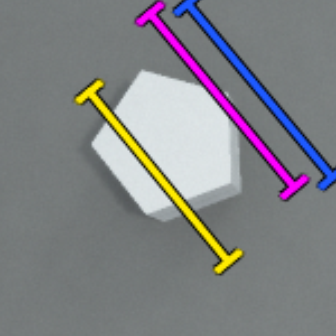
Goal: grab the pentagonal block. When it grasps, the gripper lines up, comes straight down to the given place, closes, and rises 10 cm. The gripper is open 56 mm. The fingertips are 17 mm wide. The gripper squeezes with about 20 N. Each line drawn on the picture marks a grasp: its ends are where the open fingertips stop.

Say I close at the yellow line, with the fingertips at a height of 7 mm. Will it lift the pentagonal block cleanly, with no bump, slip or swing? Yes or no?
Yes
